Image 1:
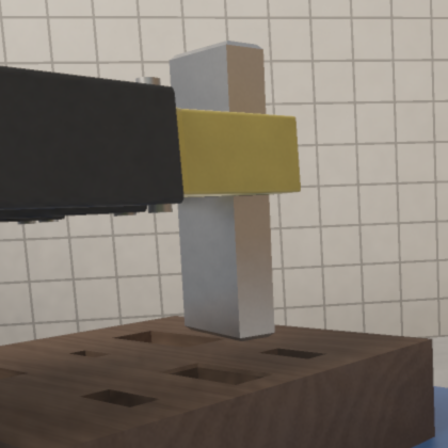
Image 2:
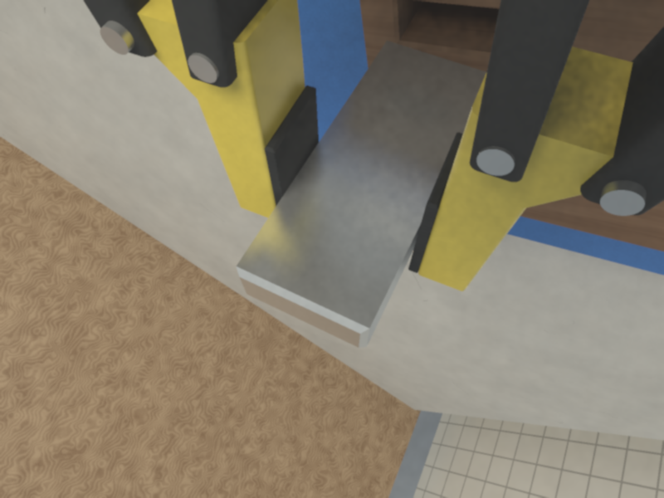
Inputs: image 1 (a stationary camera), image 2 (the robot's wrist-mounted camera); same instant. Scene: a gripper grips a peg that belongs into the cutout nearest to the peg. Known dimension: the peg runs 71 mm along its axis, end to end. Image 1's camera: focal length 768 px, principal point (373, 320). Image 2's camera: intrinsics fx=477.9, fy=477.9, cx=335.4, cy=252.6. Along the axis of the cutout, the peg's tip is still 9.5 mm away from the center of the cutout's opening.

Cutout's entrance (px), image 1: (215, 373)
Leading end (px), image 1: (228, 333)
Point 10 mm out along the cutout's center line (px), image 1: (212, 334)
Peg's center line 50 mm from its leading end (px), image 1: (218, 136)
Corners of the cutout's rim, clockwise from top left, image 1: (163, 371), (197, 363), (270, 374), (236, 383)
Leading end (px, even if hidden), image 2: (436, 71)
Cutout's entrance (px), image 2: (449, 28)
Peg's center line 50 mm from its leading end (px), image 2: (348, 226)
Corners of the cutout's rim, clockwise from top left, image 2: (395, 0), (510, 12), (504, 56), (398, 42)
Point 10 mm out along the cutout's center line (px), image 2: (436, 53)
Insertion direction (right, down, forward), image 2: [0.42, -0.80, 0.43]
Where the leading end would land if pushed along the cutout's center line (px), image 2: (449, 47)
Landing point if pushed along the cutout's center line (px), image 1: (230, 369)

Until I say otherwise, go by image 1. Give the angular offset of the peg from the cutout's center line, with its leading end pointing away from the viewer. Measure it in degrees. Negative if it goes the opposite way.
1

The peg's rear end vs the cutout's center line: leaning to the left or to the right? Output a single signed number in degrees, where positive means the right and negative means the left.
1

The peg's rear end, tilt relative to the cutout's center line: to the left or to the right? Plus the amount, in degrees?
Right, 1 deg

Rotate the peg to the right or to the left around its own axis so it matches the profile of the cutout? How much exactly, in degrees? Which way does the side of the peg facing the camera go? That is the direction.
Right, 10 deg

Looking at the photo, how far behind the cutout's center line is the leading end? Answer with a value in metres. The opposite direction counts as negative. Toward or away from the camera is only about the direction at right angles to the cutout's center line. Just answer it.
0.0035

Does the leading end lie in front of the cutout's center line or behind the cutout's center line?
Behind
